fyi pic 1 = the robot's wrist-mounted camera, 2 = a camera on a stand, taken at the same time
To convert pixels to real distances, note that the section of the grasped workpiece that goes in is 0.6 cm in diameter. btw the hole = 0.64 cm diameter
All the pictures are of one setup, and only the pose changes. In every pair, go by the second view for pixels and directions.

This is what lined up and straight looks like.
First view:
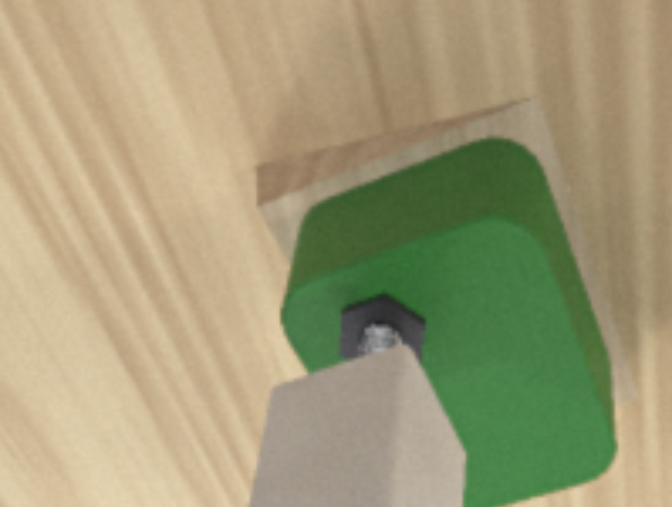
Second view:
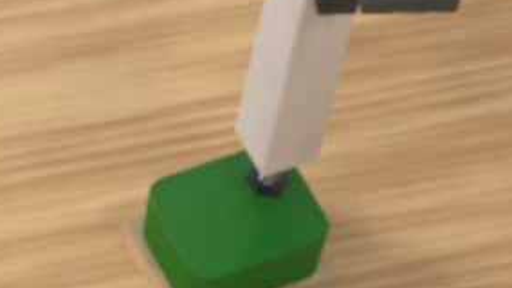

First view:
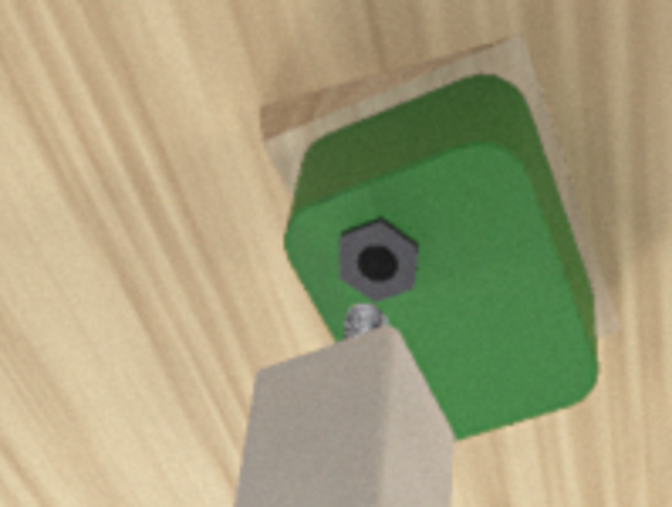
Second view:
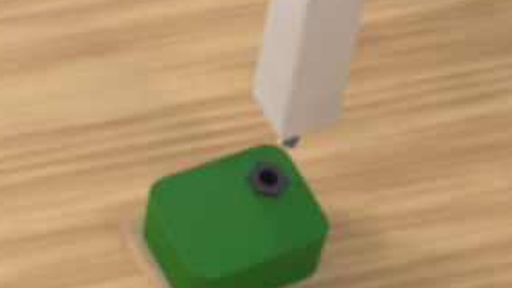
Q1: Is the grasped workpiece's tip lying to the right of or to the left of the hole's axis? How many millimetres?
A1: Right, 3.3 mm
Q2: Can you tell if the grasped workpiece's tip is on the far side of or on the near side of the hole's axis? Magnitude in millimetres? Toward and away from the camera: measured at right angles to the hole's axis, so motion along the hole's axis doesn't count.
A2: Far side, 0.8 mm
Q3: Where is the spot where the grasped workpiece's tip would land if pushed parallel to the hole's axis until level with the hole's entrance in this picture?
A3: (279, 178)
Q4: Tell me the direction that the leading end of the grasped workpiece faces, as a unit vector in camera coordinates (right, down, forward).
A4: [-0.14, 0.46, 0.88]

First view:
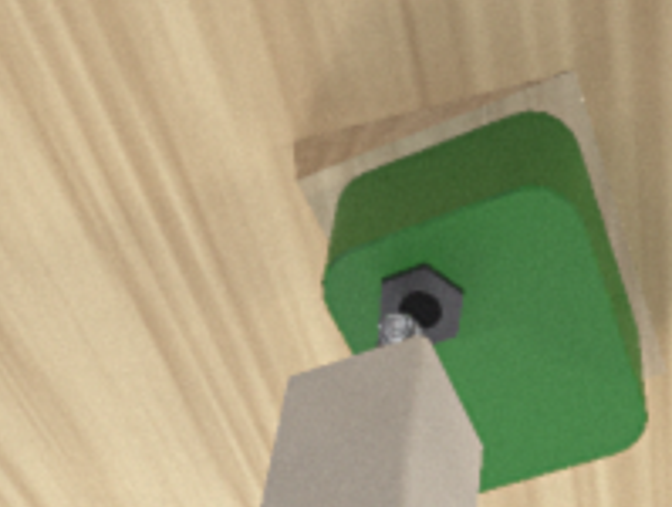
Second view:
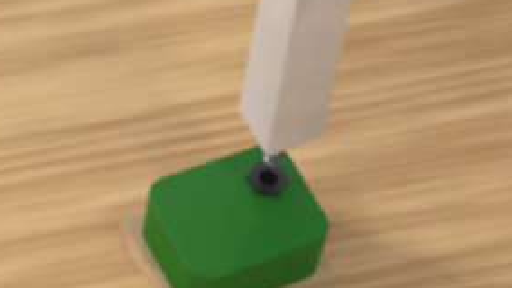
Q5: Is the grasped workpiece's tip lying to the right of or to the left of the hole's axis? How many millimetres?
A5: Right, 0.3 mm
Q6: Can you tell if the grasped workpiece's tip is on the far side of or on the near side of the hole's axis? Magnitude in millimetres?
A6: Far side, 2.7 mm
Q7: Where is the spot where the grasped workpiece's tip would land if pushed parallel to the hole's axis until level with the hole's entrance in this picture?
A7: (270, 171)
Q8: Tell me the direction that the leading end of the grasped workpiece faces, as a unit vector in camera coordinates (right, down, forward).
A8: [-0.15, 0.50, 0.86]

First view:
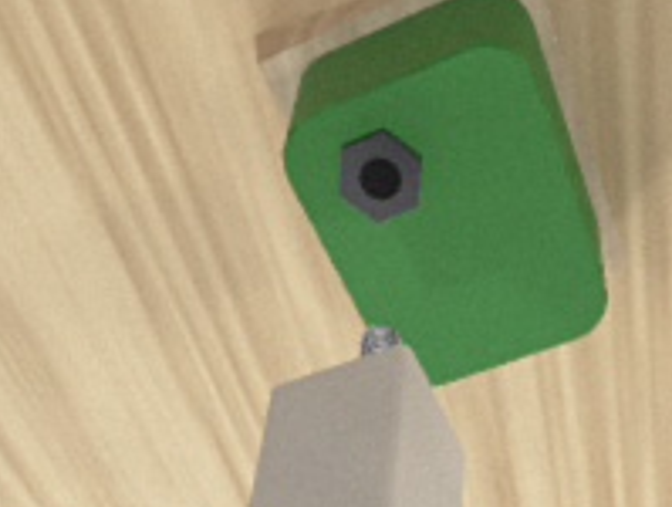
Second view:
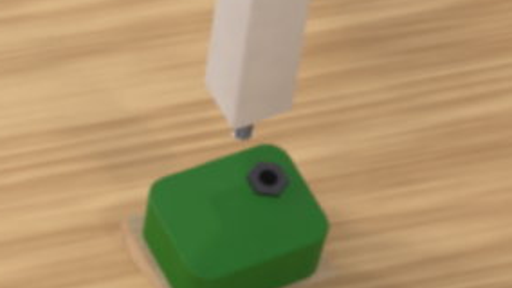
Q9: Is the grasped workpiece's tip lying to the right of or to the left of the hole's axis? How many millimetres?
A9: Left, 10.8 mm
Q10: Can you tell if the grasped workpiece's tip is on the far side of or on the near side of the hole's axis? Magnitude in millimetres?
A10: Near side, 3.9 mm
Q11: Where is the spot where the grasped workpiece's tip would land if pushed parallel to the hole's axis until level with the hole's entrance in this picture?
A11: (232, 179)
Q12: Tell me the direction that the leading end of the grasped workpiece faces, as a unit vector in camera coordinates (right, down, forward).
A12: [-0.14, 0.49, 0.86]

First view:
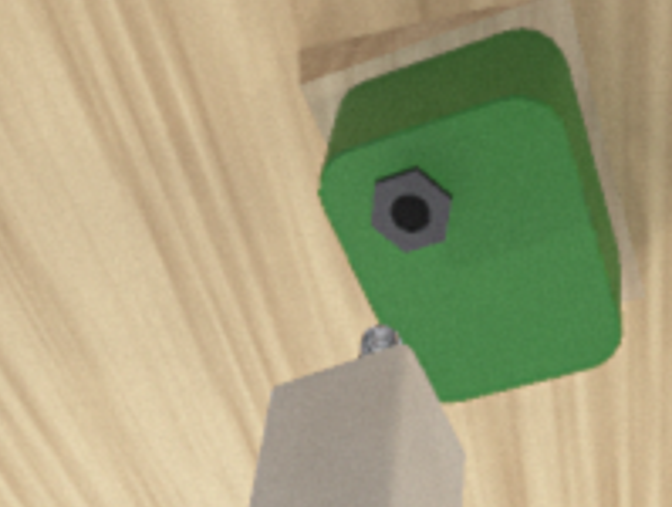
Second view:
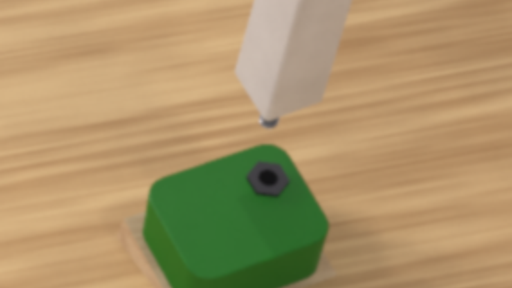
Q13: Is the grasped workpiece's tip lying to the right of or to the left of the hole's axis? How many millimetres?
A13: Left, 4.0 mm
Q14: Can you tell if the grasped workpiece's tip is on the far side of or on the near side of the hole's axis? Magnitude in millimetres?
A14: Far side, 0.6 mm
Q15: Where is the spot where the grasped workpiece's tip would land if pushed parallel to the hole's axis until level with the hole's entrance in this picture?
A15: (256, 173)
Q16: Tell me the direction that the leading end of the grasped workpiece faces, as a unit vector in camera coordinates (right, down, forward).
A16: [-0.20, 0.45, 0.87]
